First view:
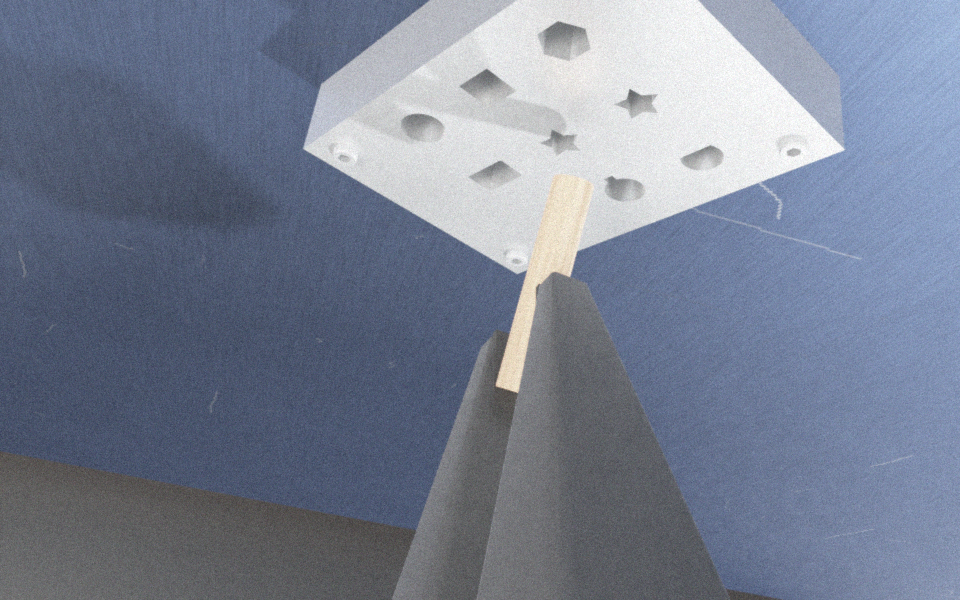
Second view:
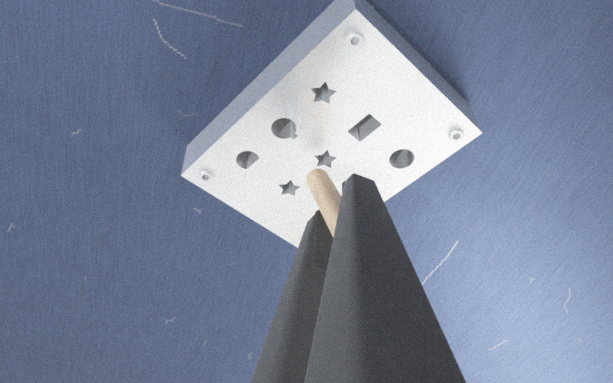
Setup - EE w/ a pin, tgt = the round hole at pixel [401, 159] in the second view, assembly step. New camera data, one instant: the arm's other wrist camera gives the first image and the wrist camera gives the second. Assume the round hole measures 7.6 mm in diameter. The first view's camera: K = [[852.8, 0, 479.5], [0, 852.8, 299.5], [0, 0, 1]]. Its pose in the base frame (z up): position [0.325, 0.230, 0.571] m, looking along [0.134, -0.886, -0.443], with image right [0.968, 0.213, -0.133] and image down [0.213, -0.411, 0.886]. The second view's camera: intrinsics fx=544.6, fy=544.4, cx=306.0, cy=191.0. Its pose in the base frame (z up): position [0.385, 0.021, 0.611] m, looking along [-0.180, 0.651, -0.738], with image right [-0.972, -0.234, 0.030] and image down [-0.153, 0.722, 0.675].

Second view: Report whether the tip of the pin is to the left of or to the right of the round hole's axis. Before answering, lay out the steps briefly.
Leading end at [317, 179], round hole at [401, 159]
Gap along the axis ≈ 8.0 mm
Pushed straight in, it lands at [316, 161]
Its miss has a component of 85.0 px to the left
Scale that way ≈ 3.34 px/mm
Offset = 85.0 / 3.34 = 25.4 mm
Answer: left
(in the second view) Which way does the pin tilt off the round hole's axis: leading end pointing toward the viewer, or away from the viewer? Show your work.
Leading end at [317, 179]
20 mm back along its center line: [332, 207]
If it were straight, that would be at [320, 229]
The difference has a component of 16.3 px toward the viewer
At about 2.72 px/mm, that's 16.3 / 2.72 = 6.0 mm
Its back end leans asin(6.0 / 20) = 17° that way, so its leading end points away from the viewer
Answer: away
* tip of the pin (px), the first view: [573, 181]
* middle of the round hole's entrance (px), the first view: [423, 128]
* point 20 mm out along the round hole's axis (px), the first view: [402, 230]
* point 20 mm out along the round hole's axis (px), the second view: [413, 204]
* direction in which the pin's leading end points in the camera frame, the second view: [-0.18, -0.38, 0.91]
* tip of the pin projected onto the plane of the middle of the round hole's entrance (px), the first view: [577, 141]
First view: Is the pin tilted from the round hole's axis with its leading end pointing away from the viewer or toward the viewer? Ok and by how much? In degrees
20 degrees toward
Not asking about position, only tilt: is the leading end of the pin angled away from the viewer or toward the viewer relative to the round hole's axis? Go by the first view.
toward
